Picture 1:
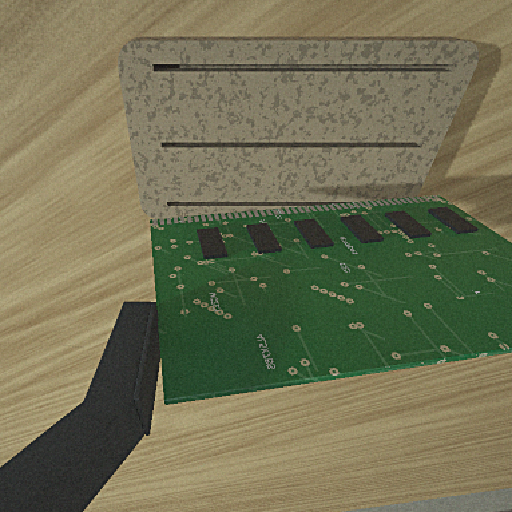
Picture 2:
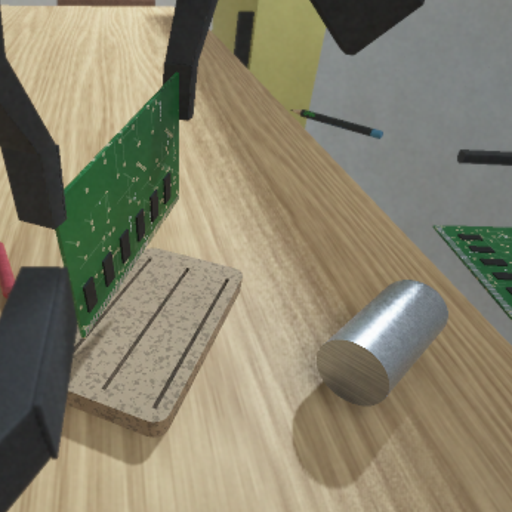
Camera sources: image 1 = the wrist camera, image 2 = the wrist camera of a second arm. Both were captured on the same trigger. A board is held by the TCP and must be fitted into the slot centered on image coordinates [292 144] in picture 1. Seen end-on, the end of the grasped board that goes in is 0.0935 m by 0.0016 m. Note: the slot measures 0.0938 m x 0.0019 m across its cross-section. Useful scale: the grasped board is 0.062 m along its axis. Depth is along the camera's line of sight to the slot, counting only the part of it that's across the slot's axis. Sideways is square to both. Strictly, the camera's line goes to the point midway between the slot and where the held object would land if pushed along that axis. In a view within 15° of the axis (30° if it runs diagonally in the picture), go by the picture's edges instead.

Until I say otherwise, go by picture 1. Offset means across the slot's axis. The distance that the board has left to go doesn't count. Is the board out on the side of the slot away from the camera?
Yes

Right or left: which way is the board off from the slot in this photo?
It's off to the left.

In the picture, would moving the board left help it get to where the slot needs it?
No

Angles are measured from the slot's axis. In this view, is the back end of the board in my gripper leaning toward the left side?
No

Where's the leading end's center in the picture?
(301,208)

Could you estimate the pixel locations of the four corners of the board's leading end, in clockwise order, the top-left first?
(157,218), (432,195), (430,199), (158,223)

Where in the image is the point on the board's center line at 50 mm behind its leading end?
(388,319)

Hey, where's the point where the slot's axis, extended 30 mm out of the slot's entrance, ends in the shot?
(308,180)

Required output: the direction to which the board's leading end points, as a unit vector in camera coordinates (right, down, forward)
[-0.17, -0.69, 0.70]

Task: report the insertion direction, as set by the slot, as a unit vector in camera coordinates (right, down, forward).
[0.00, -0.72, 0.70]

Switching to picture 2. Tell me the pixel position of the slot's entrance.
(152,319)

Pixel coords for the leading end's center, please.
(136,259)

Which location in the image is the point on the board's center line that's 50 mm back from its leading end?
(127,157)

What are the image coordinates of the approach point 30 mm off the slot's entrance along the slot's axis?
(153,267)

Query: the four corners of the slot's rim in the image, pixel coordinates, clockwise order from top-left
(185,269), (188,270), (107,386), (103,384)

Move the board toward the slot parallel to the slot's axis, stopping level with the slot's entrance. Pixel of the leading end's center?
(137,313)

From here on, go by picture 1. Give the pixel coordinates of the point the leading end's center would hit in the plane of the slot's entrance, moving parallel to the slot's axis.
(286,168)

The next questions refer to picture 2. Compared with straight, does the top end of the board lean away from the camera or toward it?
toward

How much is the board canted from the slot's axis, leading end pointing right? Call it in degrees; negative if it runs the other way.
+3

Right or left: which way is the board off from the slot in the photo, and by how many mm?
Left, 7.1 mm

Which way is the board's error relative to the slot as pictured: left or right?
Left
